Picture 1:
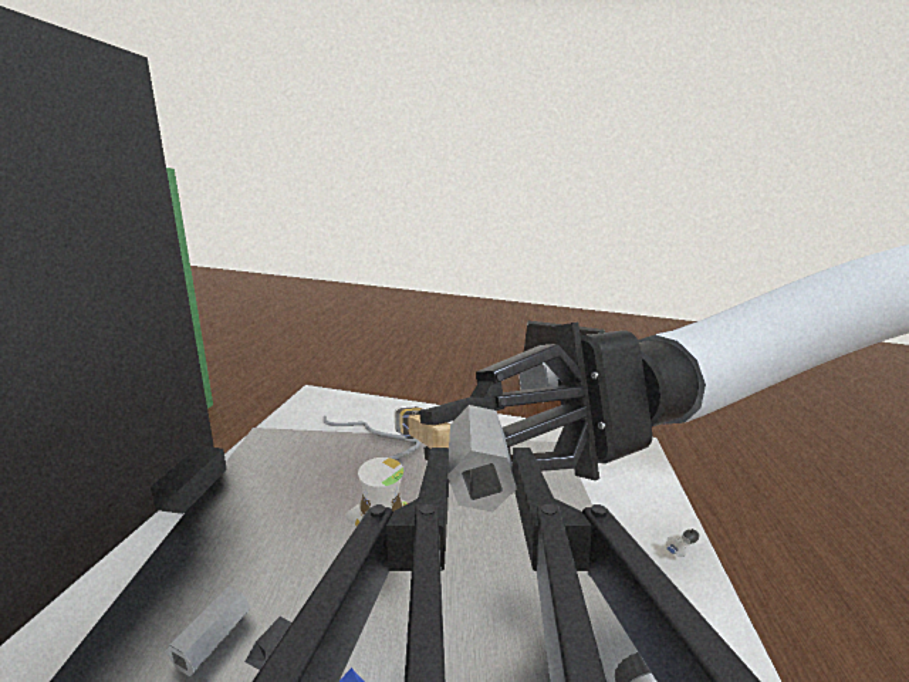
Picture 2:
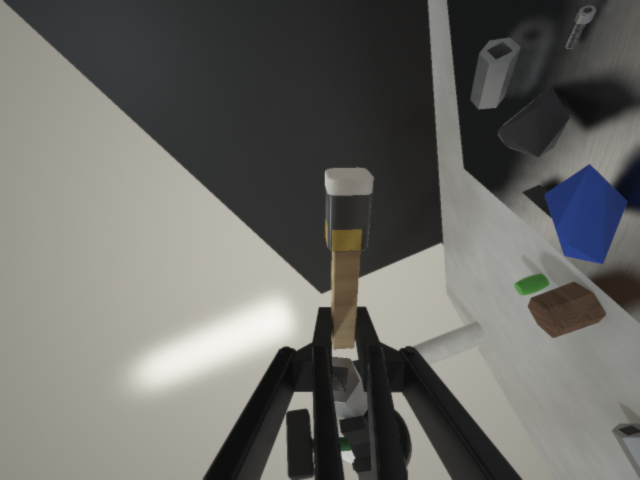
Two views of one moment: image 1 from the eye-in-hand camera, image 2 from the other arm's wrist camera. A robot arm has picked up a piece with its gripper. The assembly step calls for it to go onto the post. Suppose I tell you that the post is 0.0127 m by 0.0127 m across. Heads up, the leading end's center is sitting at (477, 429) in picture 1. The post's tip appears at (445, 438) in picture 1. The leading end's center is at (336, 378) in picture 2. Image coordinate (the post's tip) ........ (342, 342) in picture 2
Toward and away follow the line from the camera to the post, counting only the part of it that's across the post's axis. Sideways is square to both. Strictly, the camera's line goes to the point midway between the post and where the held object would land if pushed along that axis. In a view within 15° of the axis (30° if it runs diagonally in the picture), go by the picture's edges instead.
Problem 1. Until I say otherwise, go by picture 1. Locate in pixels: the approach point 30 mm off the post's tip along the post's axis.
(464, 447)

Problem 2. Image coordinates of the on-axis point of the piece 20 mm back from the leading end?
(479, 448)

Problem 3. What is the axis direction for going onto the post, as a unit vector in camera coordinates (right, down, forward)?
[-0.31, 0.09, 0.95]

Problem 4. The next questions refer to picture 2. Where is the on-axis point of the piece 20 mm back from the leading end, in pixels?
(343, 388)

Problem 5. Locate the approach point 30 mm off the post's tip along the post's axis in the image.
(340, 376)

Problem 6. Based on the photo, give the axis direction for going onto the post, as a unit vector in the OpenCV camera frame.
[-0.01, -0.90, -0.45]

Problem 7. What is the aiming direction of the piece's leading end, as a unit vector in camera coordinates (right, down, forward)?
[-0.27, -0.65, -0.71]

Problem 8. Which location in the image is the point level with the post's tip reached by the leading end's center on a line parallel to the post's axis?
(336, 361)

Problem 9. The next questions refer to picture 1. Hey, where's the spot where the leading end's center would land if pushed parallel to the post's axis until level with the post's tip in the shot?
(467, 426)

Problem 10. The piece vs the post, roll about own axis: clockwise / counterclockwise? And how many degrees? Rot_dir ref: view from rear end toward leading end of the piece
18 deg counterclockwise

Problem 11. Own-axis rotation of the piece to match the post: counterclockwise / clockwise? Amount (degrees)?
18 deg clockwise

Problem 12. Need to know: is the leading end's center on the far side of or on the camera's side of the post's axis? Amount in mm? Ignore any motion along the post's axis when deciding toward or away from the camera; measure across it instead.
9 mm to the far side

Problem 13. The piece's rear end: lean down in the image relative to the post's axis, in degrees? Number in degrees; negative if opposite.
23

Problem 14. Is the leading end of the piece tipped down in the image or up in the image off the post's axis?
Up

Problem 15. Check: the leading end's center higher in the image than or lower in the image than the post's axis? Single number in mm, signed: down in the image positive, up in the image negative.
-10

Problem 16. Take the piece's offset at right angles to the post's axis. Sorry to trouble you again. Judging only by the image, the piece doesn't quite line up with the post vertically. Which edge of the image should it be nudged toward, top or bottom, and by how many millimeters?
Bottom, 10 mm

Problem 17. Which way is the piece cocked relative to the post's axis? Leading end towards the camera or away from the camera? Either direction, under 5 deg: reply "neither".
Away
